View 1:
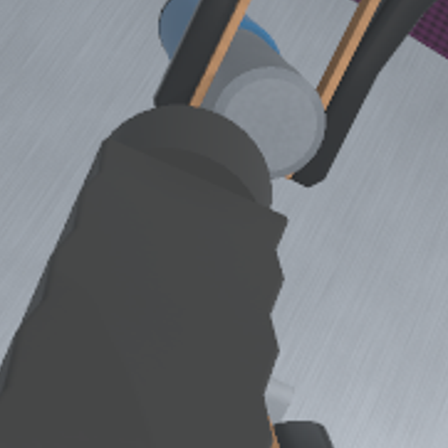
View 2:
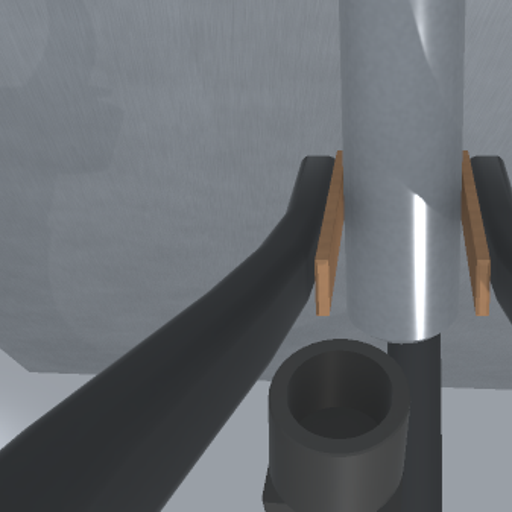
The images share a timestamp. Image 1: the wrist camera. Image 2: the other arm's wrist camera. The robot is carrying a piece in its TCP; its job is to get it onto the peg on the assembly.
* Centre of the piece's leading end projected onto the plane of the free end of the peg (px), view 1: [171, 160]
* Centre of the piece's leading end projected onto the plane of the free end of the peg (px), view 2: [336, 275]

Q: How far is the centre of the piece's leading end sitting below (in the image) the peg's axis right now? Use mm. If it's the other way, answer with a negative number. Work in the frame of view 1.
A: 4

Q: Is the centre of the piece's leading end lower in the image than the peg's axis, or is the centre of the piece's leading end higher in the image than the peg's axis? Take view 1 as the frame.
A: Lower
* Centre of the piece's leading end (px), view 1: [180, 191]
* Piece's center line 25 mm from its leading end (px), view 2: [335, 497]

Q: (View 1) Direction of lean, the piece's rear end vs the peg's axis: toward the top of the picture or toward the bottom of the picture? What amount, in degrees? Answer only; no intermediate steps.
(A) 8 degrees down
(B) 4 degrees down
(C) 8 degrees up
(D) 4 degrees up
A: A

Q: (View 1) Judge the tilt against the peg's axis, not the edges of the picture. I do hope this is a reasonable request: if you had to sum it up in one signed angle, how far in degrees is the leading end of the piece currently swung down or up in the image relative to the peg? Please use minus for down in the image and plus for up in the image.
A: +8°
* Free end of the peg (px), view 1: [269, 125]

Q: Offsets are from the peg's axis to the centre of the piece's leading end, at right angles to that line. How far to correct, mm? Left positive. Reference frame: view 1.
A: -12 mm

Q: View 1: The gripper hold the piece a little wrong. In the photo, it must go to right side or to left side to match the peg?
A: Right side
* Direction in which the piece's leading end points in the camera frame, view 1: [0.15, -0.41, 0.90]
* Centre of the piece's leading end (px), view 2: [340, 392]
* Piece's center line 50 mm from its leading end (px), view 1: [123, 401]
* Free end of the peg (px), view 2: [402, 315]

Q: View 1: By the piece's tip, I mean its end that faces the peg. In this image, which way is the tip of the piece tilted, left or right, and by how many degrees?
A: Right, 8 degrees

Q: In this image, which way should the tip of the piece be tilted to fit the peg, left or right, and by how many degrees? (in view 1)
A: Left, 8 degrees
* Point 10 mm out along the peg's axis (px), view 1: [279, 138]

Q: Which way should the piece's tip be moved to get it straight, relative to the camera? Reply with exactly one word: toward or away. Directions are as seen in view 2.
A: away

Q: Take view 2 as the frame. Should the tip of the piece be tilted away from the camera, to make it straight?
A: Yes
